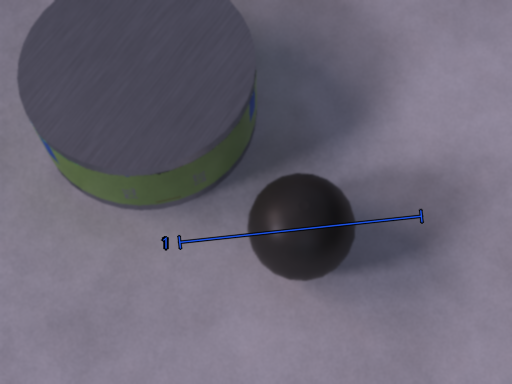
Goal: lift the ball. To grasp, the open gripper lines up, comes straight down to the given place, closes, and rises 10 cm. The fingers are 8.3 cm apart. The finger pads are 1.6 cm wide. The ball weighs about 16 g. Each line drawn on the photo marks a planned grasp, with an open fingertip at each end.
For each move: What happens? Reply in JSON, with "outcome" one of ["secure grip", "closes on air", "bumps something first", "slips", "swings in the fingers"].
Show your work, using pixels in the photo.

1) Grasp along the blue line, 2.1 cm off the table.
Open fingertips: (179, 242) and (421, 216)
Way in: clear.
The fingers overlap it by 1.6 cm from their tips.
Width at the pads: 3.5 cm
Once gripped, the pads press on it about 10° from head-on.
Weight: about 16 g
Center of mass: (301, 226), 0.2 cm horizontally from the middle of where it's gripped
The pads can hold that.
Answer: {"outcome": "secure grip"}
